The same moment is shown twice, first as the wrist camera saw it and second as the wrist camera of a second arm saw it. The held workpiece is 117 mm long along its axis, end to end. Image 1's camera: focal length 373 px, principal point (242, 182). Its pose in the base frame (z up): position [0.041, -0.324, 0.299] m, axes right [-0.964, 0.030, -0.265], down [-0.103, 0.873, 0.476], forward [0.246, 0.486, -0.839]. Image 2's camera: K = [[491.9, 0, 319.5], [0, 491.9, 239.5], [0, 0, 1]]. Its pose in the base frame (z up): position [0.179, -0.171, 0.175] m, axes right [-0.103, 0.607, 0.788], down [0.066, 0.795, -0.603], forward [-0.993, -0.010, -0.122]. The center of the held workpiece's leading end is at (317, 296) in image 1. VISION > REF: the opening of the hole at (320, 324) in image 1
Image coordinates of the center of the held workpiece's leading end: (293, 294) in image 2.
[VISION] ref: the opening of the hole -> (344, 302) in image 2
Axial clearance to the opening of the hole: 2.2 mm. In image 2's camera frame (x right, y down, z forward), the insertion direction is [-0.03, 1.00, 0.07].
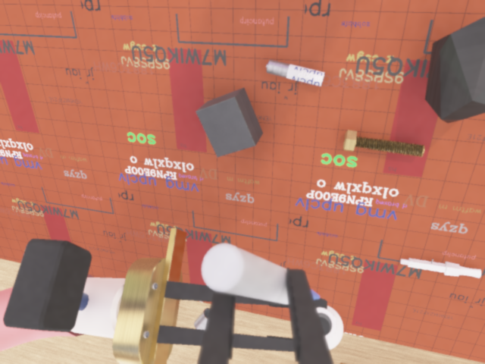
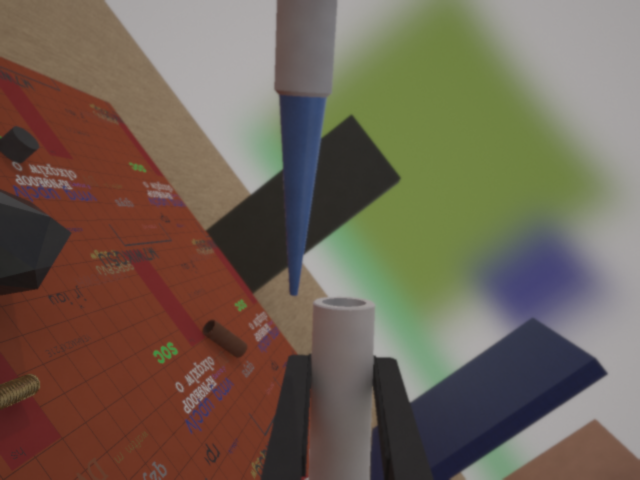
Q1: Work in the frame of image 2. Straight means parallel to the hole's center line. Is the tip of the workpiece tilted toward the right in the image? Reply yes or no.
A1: no

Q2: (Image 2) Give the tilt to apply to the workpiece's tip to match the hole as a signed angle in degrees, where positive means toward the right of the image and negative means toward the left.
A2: +2°

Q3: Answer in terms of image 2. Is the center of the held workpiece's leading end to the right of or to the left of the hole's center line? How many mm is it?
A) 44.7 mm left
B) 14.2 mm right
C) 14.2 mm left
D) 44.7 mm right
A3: C

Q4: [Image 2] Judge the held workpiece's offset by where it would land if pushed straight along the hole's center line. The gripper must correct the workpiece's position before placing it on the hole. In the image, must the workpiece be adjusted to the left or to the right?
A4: To the right

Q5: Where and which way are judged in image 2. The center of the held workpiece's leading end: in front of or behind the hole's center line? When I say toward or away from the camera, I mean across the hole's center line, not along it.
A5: In front

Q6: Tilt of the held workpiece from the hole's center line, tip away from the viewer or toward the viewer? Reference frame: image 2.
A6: Away

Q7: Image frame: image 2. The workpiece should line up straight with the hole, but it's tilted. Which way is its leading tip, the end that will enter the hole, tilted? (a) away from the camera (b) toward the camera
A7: a
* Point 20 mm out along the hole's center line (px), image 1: (320, 323)
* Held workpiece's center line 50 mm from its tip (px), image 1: (290, 288)
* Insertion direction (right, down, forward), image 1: [0.19, 0.38, 0.91]
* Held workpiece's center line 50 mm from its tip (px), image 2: (302, 109)
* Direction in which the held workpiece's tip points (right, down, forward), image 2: [-0.06, 0.95, 0.30]
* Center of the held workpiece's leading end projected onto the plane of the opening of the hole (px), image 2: (293, 302)
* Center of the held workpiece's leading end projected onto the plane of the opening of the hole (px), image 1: (317, 297)
